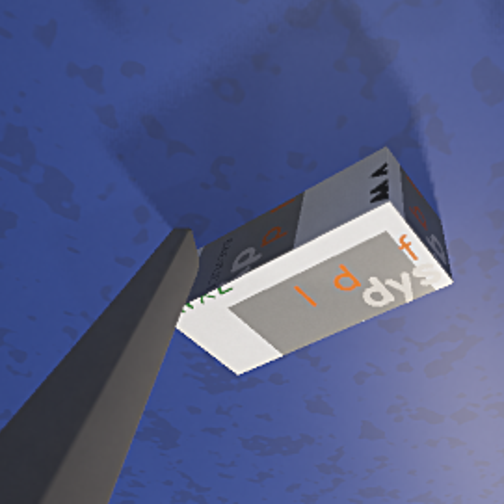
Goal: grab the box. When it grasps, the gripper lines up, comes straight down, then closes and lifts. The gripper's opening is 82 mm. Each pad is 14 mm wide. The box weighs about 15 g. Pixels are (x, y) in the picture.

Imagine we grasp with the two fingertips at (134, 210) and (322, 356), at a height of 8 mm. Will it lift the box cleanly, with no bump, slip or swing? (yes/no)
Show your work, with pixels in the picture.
Way in: clear.
The fingers overlap it by 17 mm from their tips.
Width at the pads: 32 mm
Once gripped, the pads press on it head-on.
Weight: about 15 g
Center of mass: (308, 266), 28 mm horizontally from the middle of where it's gripped
The pads can hold that.
Answer: yes
